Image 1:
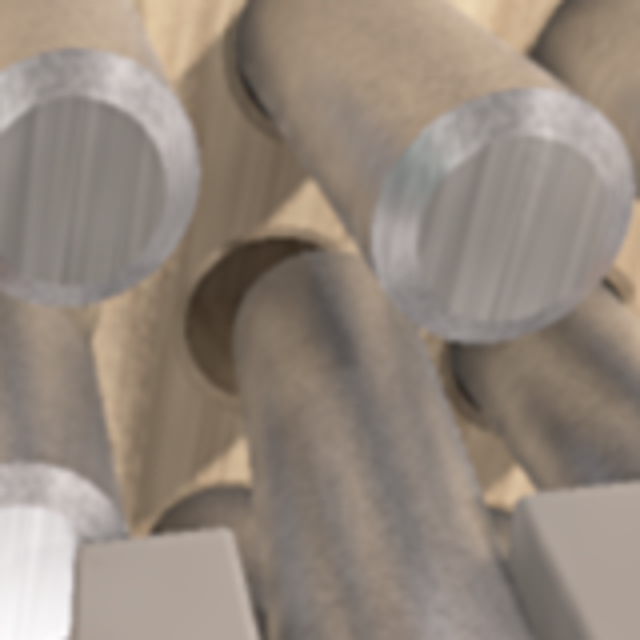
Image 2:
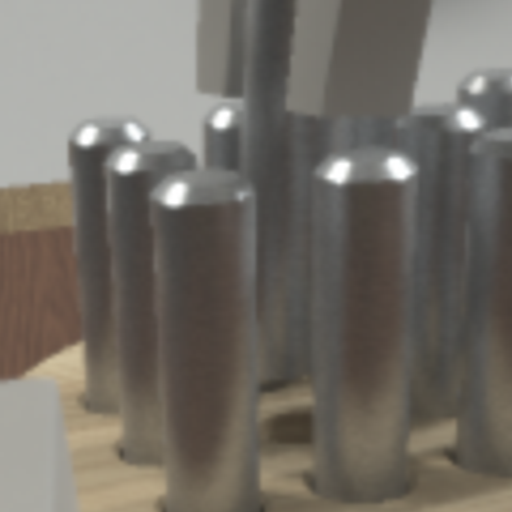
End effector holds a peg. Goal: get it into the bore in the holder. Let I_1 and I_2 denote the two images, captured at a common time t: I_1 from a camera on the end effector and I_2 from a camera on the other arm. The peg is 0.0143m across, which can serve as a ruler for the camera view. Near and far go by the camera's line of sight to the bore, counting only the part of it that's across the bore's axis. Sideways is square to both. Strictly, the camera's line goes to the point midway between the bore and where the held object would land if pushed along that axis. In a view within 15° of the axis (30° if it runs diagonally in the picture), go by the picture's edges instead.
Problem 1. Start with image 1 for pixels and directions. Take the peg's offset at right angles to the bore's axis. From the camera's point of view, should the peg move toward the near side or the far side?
Toward the far side.
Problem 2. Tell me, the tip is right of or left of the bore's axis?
Right
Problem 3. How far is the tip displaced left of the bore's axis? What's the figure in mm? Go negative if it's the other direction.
-3
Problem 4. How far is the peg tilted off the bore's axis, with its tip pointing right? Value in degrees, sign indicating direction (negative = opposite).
5
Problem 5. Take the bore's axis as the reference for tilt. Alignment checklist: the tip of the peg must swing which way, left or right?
left
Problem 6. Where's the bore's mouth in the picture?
(273, 325)
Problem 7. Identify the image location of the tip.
(319, 325)
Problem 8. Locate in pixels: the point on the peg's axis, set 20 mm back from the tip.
(344, 428)
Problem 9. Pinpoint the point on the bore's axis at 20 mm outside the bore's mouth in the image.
(314, 415)
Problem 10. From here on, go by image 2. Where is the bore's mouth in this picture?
(298, 423)
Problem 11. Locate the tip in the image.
(274, 372)
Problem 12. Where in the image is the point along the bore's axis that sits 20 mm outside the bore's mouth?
(298, 312)
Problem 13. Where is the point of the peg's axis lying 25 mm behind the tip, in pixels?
(282, 232)
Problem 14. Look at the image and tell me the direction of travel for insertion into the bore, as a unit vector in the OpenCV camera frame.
[0.08, 0.91, 0.41]
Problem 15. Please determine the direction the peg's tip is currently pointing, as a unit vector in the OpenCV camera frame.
[0.03, 0.87, 0.49]
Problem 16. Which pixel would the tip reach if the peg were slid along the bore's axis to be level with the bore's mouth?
(275, 423)
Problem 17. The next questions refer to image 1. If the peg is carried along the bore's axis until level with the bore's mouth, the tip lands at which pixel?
(299, 287)
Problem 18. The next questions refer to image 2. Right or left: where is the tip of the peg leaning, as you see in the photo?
left
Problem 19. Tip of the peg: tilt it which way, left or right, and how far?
3° to the right
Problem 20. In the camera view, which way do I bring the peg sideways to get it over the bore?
To the right
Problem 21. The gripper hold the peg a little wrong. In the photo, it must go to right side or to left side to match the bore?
Right side
